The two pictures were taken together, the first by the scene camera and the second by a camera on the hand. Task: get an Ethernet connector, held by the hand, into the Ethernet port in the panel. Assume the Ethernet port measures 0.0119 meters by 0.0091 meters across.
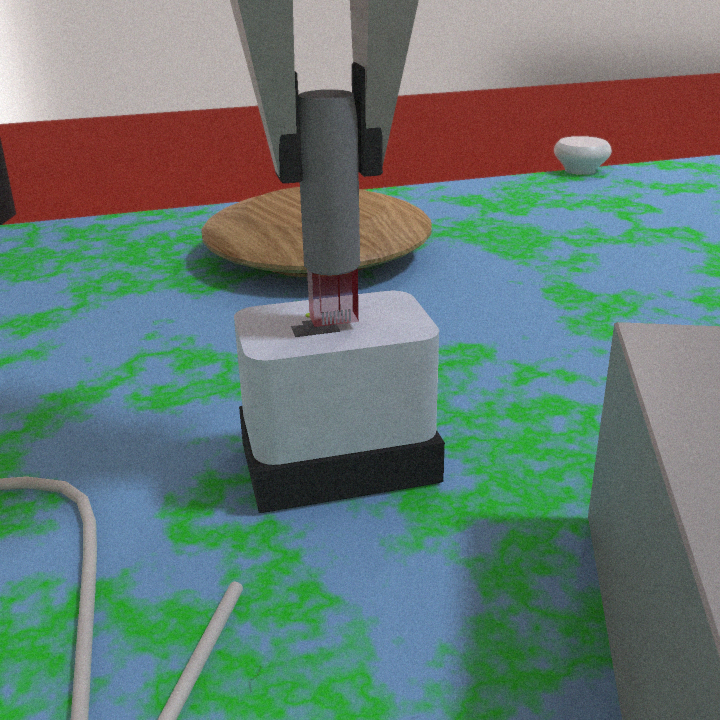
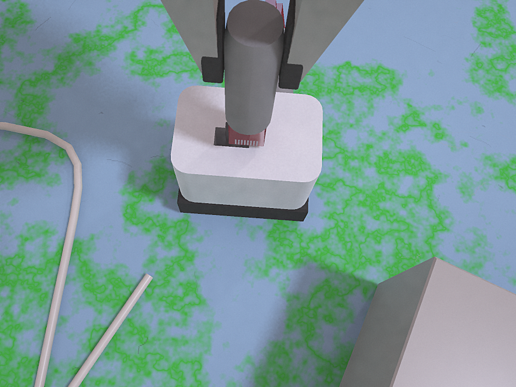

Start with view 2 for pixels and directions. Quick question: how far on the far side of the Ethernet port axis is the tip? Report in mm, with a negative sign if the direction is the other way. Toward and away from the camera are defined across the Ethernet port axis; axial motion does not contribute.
0

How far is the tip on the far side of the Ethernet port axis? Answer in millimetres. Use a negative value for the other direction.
0

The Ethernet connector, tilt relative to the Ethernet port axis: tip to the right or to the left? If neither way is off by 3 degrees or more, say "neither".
neither

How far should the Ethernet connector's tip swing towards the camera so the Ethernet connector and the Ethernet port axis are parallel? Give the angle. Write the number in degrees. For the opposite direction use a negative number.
0.0

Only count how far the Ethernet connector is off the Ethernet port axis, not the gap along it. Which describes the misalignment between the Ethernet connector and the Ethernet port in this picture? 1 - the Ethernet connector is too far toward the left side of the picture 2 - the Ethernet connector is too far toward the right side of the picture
2

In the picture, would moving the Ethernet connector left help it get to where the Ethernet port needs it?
Yes
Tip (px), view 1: (333, 319)
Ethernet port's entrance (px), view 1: (315, 328)
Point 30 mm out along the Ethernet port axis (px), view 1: (310, 217)
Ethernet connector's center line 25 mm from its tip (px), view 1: (330, 227)
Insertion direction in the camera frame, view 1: [0.02, 0.89, 0.46]
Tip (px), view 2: (246, 136)
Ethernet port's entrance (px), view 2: (232, 137)
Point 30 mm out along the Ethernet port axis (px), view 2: (232, 89)
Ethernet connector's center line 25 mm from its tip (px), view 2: (249, 97)
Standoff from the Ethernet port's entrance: 2 mm
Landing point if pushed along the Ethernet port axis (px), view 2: (246, 139)
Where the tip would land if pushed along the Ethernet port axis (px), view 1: (334, 326)
